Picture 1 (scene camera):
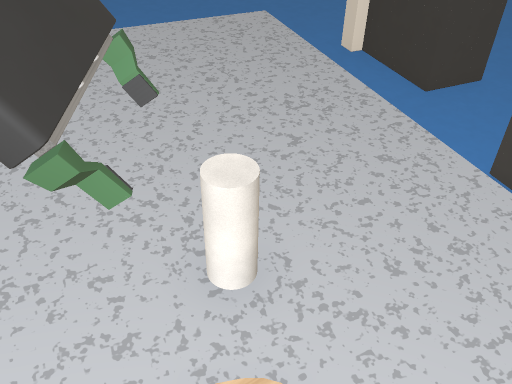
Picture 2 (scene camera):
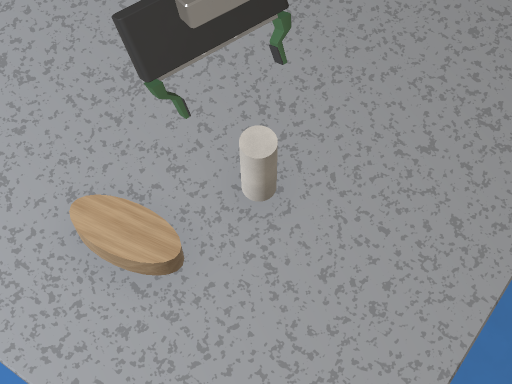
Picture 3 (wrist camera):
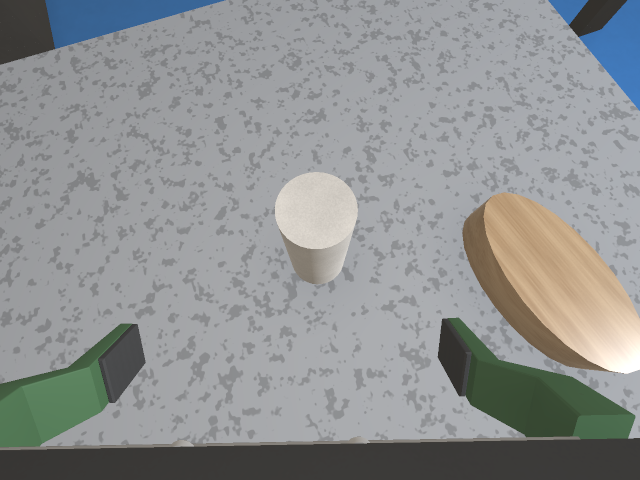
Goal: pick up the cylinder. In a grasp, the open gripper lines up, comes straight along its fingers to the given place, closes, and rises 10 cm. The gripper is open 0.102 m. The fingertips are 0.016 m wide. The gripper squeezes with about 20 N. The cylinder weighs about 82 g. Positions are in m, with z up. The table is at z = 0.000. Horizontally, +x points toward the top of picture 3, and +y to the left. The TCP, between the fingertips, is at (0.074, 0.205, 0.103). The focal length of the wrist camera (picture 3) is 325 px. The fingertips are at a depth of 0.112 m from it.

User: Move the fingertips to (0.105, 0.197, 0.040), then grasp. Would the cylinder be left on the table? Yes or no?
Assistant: Yes

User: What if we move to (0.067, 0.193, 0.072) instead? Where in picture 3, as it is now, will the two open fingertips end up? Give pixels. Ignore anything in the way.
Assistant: (204, 359) and (443, 355)
